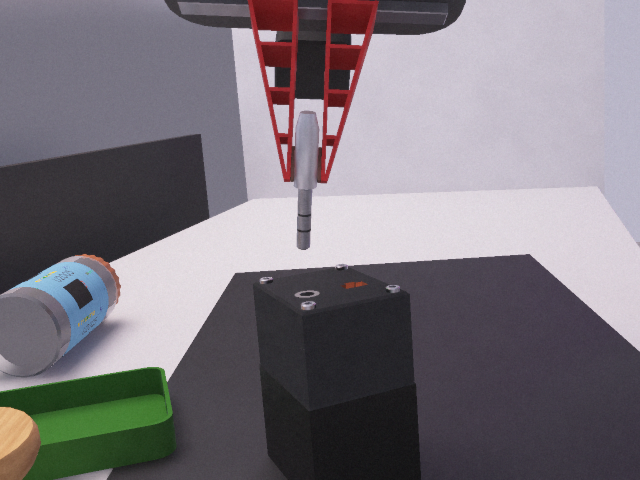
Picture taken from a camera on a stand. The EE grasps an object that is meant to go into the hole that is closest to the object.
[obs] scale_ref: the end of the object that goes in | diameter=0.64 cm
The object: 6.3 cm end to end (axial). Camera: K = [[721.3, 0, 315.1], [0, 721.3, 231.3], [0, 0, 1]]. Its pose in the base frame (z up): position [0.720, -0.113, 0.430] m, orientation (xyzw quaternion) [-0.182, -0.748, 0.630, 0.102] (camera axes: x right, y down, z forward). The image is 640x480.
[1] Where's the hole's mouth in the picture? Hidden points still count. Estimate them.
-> [307, 294]
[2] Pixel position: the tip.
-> [303, 248]
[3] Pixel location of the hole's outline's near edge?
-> [307, 296]
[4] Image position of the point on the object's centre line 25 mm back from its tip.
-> [304, 196]
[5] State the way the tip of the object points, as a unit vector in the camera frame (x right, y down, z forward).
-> [-0.04, 0.93, 0.38]
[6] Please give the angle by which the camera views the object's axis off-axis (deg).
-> 67
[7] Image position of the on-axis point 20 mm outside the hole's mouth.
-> [303, 252]
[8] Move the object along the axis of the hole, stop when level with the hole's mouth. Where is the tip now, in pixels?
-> [306, 294]
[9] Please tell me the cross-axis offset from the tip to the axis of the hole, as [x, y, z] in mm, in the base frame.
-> [0.0, 0.1, 0.0]
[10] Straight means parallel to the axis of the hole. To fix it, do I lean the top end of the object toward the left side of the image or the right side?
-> Left side
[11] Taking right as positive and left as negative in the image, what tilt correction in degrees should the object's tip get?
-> 6°
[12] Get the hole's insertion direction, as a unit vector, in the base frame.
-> [0.00, 0.00, -1.00]
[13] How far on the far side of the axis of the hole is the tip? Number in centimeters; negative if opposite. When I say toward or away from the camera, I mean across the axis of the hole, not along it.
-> 0.01
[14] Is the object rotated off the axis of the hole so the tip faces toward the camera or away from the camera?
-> away
